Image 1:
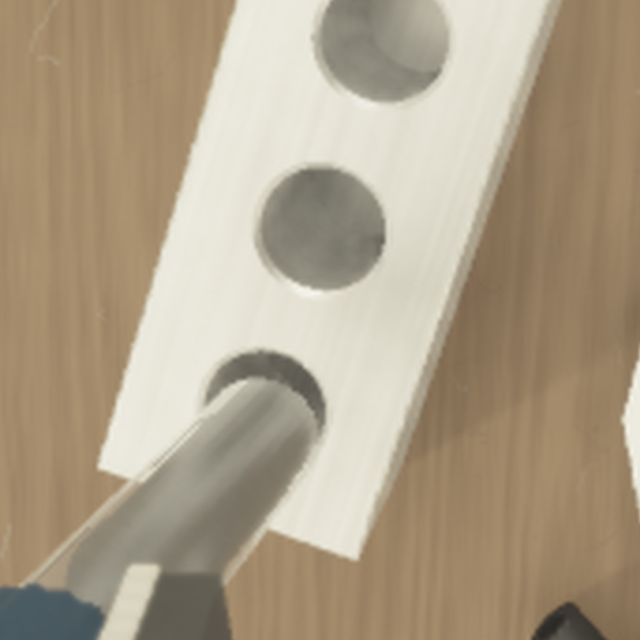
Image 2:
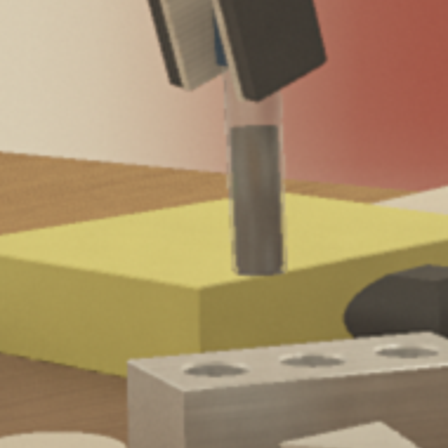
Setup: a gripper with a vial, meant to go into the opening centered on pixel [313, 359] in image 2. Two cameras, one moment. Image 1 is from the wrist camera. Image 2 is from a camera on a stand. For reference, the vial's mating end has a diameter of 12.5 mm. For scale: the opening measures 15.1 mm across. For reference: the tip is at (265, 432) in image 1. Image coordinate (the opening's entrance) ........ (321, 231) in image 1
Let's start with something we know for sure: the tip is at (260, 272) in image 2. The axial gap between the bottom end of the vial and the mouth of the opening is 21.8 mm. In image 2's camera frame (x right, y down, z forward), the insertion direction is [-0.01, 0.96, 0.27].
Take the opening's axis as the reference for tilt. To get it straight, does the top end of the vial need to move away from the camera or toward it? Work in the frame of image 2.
Toward

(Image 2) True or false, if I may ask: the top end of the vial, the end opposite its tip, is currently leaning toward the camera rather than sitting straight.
False

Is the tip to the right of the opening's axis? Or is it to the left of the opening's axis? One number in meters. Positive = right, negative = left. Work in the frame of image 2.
-0.012

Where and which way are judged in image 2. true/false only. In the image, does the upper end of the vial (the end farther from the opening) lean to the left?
true

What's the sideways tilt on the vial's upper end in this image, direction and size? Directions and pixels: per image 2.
Left, 2°

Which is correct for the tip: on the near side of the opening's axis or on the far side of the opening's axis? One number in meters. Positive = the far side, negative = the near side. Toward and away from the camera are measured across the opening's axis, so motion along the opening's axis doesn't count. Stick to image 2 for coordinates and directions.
-0.010

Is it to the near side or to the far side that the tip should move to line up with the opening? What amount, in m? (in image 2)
0.010 m to the far side
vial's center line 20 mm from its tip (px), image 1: (187, 520)
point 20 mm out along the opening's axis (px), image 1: (271, 281)
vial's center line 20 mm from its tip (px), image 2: (256, 182)
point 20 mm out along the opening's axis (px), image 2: (312, 272)
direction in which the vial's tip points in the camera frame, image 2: [0.03, 0.97, 0.23]
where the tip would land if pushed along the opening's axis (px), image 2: (260, 369)
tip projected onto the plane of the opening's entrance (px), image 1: (320, 359)

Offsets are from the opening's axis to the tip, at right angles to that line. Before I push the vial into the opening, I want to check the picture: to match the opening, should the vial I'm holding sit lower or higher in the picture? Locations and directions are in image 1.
higher

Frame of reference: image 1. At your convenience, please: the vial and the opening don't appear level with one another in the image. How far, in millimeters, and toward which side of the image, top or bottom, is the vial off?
Toward the bottom, 16 mm
